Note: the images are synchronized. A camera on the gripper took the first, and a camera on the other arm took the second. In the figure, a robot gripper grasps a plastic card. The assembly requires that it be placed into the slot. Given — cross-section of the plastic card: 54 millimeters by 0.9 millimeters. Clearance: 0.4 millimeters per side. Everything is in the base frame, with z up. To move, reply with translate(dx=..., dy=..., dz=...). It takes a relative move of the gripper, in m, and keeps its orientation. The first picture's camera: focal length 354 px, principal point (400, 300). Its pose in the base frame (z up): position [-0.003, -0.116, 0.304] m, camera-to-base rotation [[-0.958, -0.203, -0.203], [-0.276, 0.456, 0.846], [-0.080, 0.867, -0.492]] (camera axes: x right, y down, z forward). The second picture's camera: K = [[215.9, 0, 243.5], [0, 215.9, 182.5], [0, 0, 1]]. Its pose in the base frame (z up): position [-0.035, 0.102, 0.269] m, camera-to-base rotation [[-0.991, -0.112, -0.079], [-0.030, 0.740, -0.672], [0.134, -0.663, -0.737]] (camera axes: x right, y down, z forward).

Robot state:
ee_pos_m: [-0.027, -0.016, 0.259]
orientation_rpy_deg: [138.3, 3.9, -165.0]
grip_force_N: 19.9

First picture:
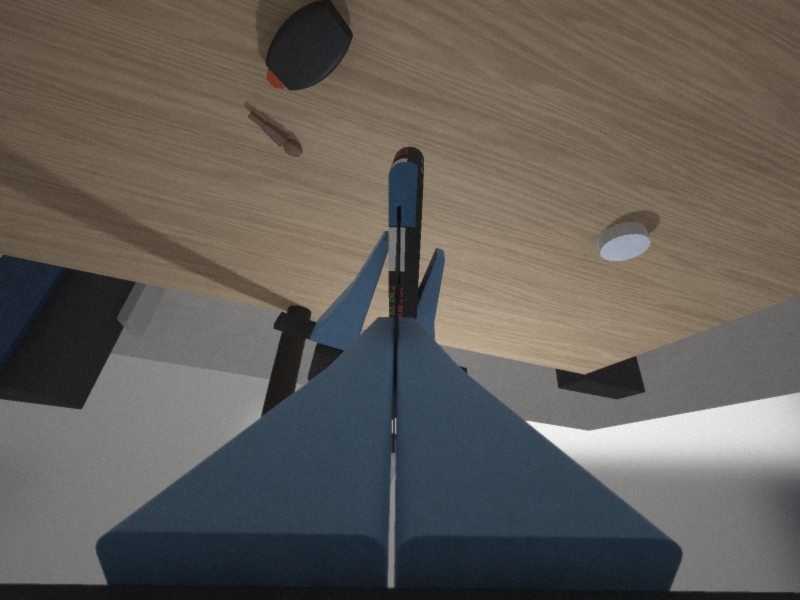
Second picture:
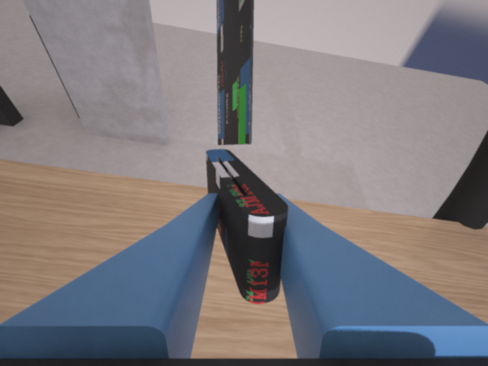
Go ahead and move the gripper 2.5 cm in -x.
translate(dx=-0.025, dy=0.000, dz=0.000)
